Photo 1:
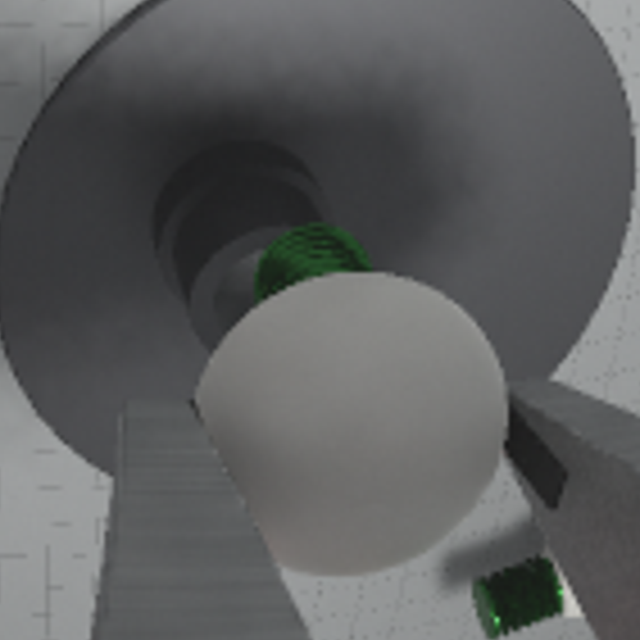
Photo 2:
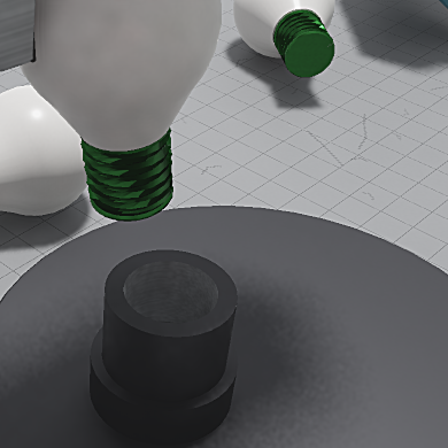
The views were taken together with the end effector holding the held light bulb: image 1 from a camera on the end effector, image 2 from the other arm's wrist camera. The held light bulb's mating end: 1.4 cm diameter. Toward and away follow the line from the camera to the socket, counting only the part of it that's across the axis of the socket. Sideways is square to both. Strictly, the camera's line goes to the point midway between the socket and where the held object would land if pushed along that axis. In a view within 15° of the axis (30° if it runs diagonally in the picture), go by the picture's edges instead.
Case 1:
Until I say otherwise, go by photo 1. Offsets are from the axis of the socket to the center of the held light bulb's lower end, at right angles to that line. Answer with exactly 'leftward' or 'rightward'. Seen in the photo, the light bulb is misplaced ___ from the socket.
rightward
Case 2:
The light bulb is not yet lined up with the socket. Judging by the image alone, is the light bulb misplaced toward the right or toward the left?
Toward the right
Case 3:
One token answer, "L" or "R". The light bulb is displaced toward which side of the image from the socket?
R
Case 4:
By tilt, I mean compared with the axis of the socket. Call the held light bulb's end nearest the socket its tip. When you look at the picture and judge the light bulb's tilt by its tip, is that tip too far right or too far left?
The tip is too far right.
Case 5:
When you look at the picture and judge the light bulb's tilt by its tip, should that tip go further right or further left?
The tip should go further left.
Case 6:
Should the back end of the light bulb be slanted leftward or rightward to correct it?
It should be slanted rightward.
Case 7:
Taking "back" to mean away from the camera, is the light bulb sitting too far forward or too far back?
too far forward
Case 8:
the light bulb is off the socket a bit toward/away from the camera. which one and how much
toward, 9.4 mm
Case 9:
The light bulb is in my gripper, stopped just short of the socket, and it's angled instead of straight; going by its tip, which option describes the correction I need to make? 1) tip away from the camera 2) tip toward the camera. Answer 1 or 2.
2
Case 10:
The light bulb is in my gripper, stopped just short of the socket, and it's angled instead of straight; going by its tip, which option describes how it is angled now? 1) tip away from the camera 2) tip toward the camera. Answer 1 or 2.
1
